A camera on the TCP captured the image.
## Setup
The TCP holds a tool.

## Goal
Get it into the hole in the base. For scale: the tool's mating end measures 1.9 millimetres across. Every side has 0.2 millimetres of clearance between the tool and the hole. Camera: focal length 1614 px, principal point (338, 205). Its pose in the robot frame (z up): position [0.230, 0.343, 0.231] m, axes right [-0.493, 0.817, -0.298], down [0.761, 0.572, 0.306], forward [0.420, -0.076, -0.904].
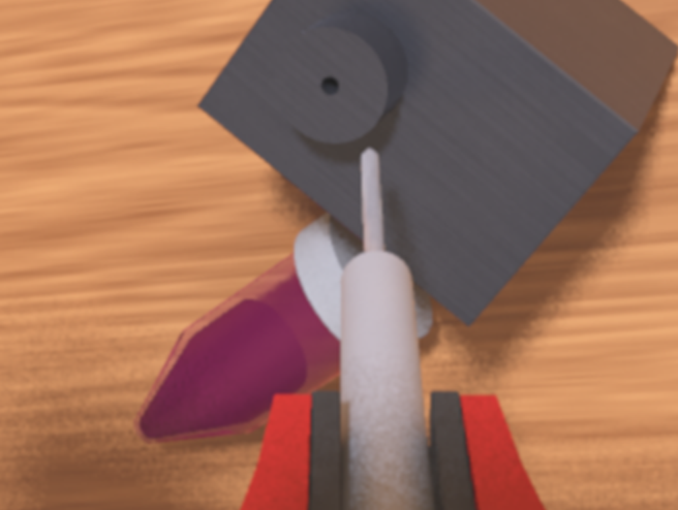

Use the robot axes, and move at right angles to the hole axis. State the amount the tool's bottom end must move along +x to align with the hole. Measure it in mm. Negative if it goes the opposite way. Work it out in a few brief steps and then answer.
Move right ≈ -6.7 mm, along [-0.52, 0.86, 0.00]
Move toward the bottom of the picture ≈ -5.5 mm, along [0.86, 0.52, 0.00]
x: -6.7 × -0.52 + -5.5 × 0.86 = -1.2 mm
Final answer: -1.2
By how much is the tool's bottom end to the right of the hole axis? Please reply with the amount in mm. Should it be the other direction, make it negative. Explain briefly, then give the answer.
Tip at (369, 149), hole at (330, 85)
Gap along the axis ≈ 6.2 mm
Pushed straight in, it lands at (384, 135)
Its miss has a component of 54.4 px right
Scale that way ≈ 8.15 px/mm
Offset = 54.4 / 8.15 = 6.7 mm
Final answer: +6.7
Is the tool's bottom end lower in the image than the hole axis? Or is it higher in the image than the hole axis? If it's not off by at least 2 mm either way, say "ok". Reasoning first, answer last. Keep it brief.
Tip at (369, 149), hole at (330, 85)
Gap along the axis ≈ 6.2 mm
Pushed straight in, it lands at (384, 135)
Its miss has a component of 44.8 px toward the bottom of the picture
Scale that way ≈ 8.2 px/mm
Offset = 44.8 / 8.2 = 5.5 mm
Final answer: lower
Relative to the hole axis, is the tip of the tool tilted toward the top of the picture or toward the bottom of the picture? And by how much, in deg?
3 degrees up
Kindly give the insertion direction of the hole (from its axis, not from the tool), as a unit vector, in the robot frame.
[0.00, 0.00, -1.00]
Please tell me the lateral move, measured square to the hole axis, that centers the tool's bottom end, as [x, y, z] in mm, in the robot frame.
[-1.2, -8.5, 0.0]
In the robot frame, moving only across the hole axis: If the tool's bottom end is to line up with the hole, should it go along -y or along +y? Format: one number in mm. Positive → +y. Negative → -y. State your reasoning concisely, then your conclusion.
Move right ≈ -6.7 mm, along [-0.52, 0.86, 0.00]
Move toward the bottom of the picture ≈ -5.5 mm, along [0.86, 0.52, 0.00]
y: -6.7 × 0.86 + -5.5 × 0.52 = -8.6 mm
Final answer: -8.6
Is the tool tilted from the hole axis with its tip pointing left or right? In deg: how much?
17 degrees left
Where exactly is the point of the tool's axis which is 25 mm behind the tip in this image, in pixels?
(373, 235)
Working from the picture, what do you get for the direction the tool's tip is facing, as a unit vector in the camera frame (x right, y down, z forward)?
[0.00, -0.38, 0.93]
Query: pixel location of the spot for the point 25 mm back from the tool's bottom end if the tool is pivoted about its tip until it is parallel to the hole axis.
(299, 217)
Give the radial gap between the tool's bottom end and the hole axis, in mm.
8.6
